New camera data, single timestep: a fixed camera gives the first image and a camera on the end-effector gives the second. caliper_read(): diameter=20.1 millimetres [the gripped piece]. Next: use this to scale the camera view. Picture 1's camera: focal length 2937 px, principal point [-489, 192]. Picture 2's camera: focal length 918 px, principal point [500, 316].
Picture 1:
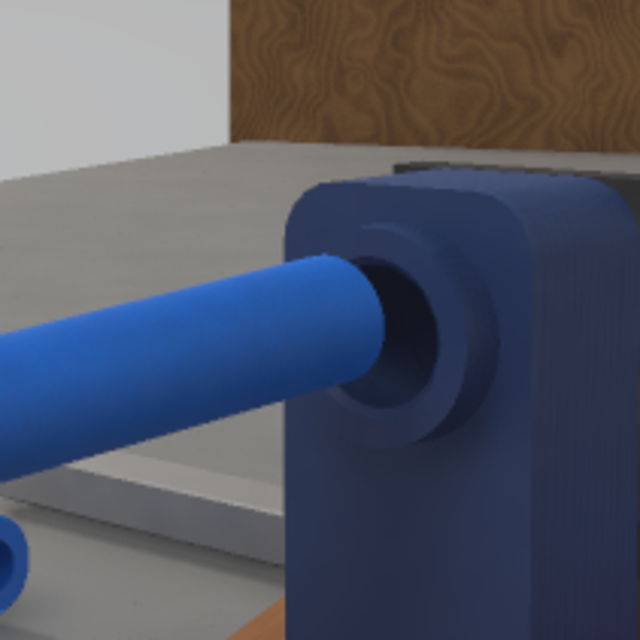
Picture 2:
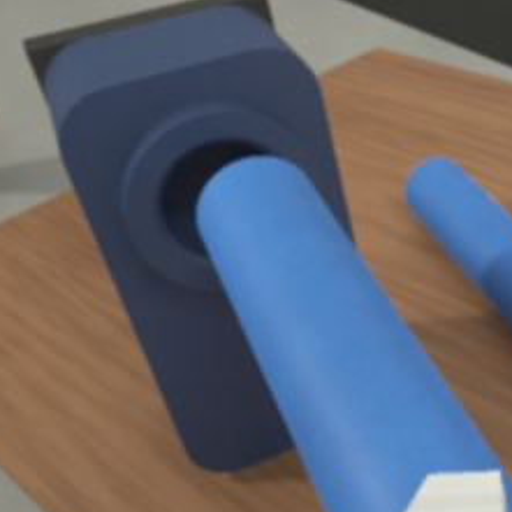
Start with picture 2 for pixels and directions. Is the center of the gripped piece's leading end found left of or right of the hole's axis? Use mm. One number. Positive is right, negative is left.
+3.8

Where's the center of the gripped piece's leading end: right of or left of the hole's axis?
right

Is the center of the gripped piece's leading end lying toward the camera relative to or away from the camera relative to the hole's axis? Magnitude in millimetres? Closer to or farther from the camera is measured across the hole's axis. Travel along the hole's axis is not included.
toward, 4.1 mm

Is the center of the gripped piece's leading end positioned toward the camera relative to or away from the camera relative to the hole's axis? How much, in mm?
toward, 4.1 mm

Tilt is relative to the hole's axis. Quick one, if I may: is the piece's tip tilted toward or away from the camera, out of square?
Toward
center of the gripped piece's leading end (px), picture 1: [329, 319]
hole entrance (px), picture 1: [371, 337]
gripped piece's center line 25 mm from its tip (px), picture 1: [225, 347]
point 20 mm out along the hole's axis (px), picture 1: [291, 351]
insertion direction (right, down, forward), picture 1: [0.79, -0.08, 0.60]
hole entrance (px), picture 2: [228, 205]
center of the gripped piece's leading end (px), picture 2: [257, 211]
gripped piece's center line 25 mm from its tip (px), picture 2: [302, 291]
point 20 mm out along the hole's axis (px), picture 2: [256, 255]
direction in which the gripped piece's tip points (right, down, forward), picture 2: [-0.45, -0.55, 0.70]
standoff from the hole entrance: 14.4 mm
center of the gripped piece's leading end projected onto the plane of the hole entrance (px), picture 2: [237, 177]
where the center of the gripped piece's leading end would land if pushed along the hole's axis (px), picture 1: [386, 309]

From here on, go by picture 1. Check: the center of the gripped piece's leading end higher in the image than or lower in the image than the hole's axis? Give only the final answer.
higher
